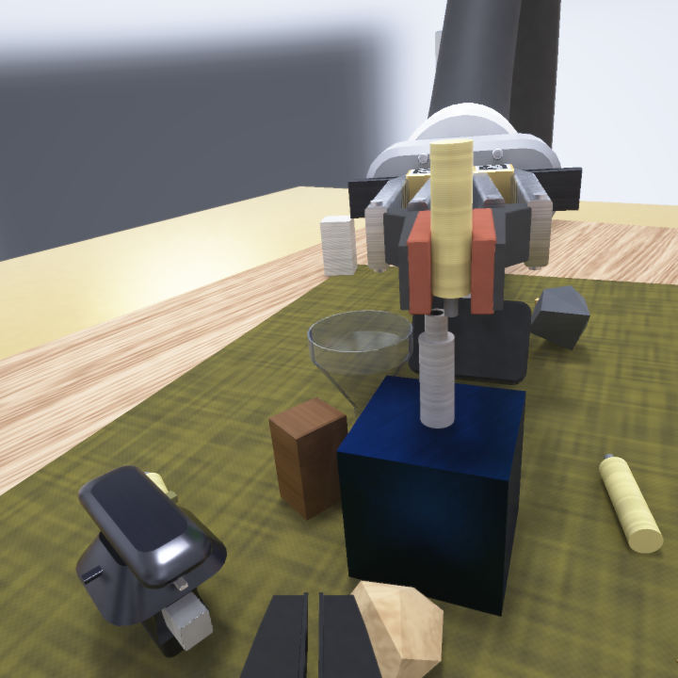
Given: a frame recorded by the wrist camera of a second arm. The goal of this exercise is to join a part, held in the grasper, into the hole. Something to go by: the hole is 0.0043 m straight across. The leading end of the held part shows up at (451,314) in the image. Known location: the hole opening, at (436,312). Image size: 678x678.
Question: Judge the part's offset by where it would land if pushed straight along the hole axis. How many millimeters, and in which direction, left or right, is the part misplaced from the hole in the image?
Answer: 4.4 mm, right
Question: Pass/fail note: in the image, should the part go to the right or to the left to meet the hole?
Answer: To the left
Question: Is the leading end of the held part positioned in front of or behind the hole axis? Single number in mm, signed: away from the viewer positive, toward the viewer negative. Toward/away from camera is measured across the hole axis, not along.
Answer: -7.4
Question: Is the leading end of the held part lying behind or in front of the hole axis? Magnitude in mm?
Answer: 7.4 mm in front
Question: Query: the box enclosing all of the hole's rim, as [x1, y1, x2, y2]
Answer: [429, 310, 443, 315]
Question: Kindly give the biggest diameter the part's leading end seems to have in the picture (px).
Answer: 14
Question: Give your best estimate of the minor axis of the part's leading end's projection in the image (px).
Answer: 5
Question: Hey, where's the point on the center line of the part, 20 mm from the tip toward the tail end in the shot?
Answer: (451,248)
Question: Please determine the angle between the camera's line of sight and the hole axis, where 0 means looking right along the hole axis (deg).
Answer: 68.3
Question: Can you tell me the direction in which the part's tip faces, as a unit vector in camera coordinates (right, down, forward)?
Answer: [0.08, 0.91, 0.40]
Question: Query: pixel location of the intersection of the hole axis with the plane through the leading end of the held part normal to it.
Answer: (436,306)
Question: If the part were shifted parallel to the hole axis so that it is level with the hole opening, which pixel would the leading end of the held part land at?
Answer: (451,321)
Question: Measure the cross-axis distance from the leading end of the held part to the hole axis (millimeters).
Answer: 8.6
